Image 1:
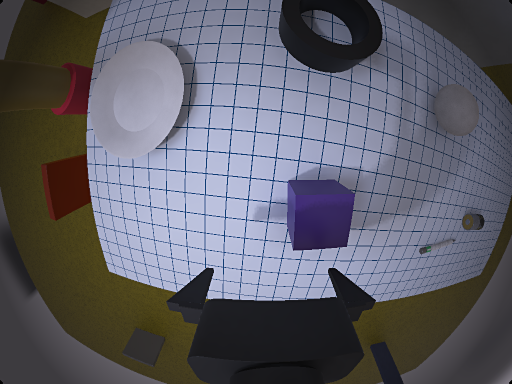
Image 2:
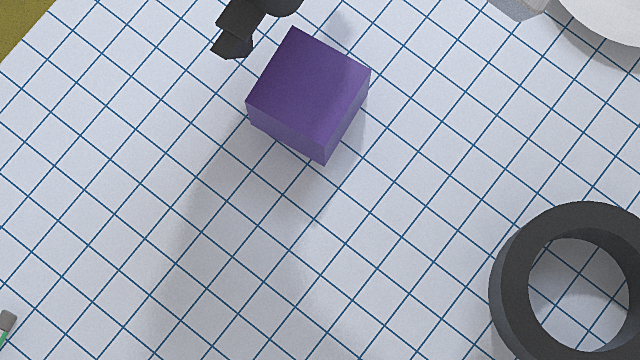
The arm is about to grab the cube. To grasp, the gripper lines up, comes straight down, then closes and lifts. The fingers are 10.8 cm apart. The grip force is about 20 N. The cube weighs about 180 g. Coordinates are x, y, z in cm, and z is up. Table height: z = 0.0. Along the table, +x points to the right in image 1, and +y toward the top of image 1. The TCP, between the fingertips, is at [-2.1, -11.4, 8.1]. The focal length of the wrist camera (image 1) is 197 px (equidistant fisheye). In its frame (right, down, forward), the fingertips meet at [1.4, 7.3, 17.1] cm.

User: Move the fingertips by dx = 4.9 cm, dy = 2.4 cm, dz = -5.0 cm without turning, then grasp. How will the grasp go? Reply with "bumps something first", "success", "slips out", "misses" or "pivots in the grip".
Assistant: success
